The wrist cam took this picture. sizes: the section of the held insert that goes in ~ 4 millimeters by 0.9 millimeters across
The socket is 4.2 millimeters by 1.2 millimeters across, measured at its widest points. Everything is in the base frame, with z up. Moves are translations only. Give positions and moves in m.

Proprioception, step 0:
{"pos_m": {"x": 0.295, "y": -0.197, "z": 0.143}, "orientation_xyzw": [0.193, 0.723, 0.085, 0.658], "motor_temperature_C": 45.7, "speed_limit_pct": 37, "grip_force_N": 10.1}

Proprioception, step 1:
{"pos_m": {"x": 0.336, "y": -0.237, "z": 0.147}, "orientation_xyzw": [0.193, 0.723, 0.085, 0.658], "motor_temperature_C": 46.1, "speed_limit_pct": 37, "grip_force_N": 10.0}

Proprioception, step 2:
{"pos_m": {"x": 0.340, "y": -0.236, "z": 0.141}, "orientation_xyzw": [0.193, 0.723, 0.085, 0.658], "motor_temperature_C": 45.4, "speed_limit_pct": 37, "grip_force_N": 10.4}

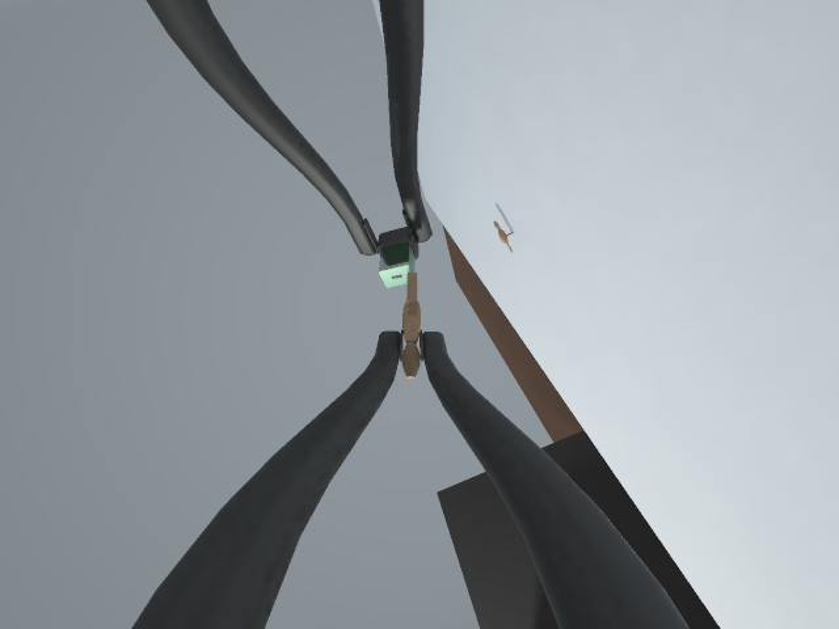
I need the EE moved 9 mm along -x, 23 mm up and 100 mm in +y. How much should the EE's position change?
{"x": -0.009, "y": 0.100, "z": 0.023}

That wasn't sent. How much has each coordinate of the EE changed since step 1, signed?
{"x": 0.004, "y": 0.001, "z": -0.006}
